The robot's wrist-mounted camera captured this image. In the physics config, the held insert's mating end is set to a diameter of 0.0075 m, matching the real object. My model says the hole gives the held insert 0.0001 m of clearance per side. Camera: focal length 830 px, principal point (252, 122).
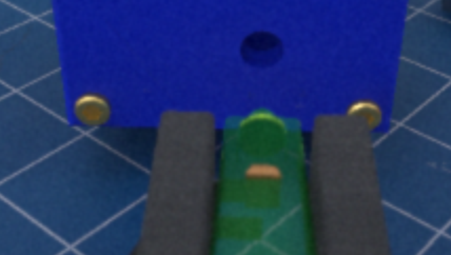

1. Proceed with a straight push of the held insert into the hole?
Yes. It's lined up and straight, so guide it straight in.
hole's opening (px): (261, 50)
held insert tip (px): (261, 118)
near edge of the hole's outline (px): (261, 31)
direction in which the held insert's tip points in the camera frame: [0.01, -0.59, 0.81]
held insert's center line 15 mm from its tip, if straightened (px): (262, 181)
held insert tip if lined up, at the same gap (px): (261, 118)
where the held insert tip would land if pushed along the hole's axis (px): (261, 50)
